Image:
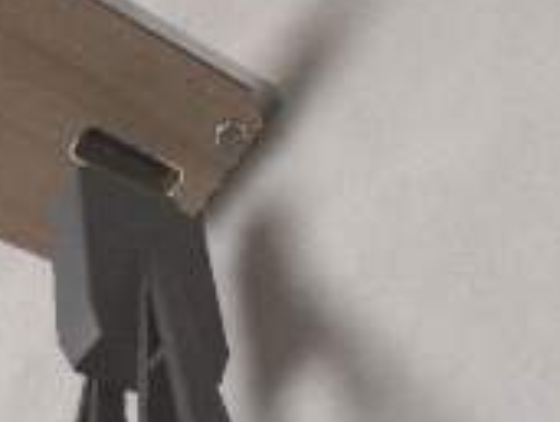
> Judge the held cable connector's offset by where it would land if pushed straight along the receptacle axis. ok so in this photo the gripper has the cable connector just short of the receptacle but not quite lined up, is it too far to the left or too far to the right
too far to the left

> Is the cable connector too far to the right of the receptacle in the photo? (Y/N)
N

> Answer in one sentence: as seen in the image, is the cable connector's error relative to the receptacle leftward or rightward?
Its error is leftward.

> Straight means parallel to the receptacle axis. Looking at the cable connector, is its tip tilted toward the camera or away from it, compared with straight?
toward

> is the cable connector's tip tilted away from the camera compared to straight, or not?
no

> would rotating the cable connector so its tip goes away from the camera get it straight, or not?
yes
